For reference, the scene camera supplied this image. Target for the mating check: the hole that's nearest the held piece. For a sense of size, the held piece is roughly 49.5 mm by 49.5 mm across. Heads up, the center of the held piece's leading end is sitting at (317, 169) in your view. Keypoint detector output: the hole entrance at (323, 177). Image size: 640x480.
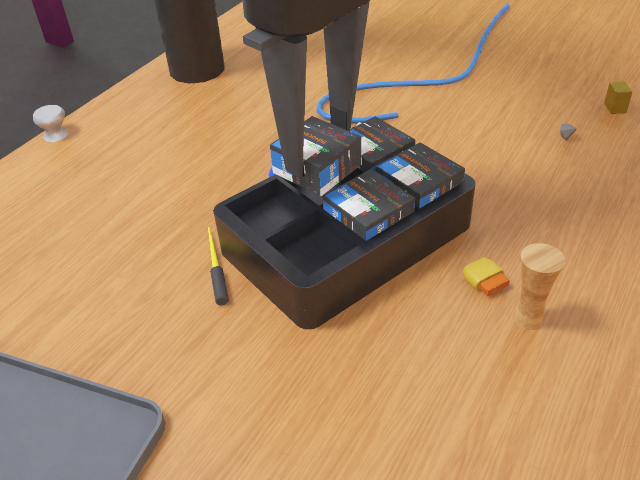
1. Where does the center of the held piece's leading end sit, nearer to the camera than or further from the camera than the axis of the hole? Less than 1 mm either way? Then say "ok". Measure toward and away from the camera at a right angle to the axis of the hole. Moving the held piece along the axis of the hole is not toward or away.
Nearer
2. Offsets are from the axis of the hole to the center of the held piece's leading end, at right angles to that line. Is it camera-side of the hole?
Yes.
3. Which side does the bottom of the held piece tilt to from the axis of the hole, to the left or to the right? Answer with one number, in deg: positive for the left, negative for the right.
0
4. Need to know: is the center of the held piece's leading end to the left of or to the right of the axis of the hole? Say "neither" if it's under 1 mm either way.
Left
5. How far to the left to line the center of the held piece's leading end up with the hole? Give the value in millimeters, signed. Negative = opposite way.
-5
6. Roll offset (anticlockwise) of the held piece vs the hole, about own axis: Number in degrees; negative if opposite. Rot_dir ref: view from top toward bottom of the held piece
11
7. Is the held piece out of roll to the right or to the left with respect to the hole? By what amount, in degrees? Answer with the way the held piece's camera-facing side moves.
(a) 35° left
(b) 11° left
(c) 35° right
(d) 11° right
d
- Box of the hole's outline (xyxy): [279, 152, 367, 205]
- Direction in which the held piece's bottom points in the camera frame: [0.05, 0.74, 0.67]
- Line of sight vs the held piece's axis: 54°
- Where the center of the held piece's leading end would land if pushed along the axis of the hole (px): (318, 186)
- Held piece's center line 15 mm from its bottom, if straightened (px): (316, 153)
